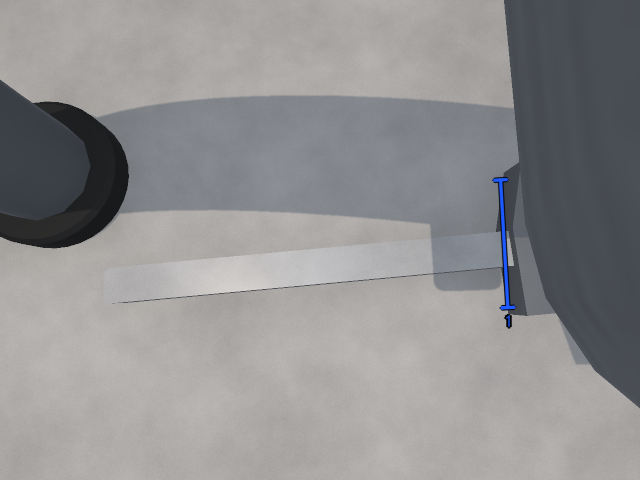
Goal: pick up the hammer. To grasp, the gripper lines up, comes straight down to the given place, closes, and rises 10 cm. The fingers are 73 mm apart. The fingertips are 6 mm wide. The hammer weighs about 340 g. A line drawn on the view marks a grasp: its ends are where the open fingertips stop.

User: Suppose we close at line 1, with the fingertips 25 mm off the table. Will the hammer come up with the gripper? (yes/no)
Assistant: no
